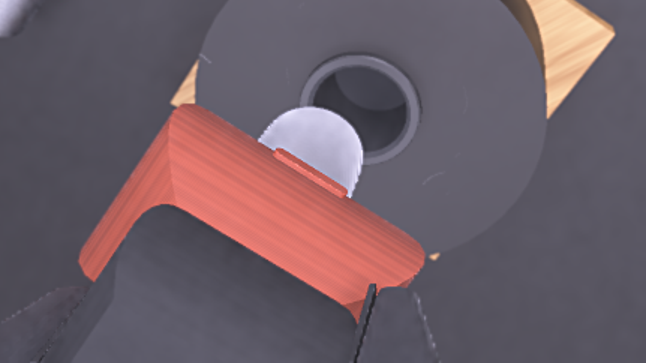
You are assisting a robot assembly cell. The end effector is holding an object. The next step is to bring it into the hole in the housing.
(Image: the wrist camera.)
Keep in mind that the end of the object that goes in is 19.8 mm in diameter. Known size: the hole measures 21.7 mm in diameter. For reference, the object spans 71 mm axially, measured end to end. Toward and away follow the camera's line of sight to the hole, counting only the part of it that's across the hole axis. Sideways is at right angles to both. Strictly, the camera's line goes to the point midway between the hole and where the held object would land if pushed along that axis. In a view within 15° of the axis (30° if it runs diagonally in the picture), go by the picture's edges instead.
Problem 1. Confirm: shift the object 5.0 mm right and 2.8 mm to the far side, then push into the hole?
Not yet. Tilt the object's rear end 7° to the far side, pivoting on its tip. Then make that move, and guide it straight in.

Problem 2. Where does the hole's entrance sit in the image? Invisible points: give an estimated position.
(359, 112)

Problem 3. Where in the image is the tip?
(312, 154)

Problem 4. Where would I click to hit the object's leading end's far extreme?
(292, 195)

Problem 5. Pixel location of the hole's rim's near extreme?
(378, 73)

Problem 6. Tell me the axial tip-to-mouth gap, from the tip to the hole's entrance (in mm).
27.6

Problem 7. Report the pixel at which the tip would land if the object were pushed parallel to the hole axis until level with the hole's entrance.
(343, 93)

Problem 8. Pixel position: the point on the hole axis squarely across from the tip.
(330, 176)

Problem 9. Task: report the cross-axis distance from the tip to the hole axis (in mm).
5.7
